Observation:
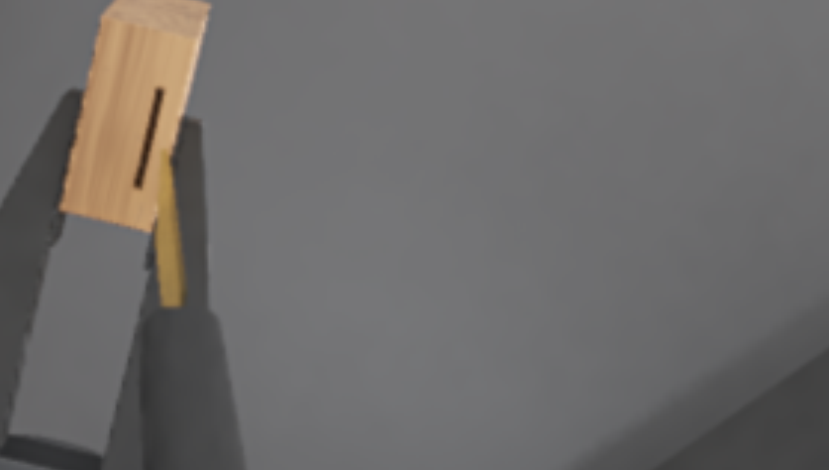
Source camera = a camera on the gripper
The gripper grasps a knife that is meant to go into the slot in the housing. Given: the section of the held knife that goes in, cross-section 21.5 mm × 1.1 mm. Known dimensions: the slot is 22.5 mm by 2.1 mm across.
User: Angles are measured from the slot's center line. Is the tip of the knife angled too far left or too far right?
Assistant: Too far left
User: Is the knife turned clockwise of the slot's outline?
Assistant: No.
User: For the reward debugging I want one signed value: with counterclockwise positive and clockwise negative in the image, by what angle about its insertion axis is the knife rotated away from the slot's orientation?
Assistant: 9°
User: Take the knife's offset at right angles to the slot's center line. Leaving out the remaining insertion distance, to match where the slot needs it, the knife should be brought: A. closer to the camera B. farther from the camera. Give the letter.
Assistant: A
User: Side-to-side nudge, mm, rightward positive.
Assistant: -5.1 mm
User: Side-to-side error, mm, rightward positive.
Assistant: 5.1 mm
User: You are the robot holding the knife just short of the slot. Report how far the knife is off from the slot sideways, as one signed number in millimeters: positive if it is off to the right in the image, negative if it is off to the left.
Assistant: +5.1 mm
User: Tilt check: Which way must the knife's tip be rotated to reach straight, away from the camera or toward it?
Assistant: The tip must be rotated 4° away from the camera.
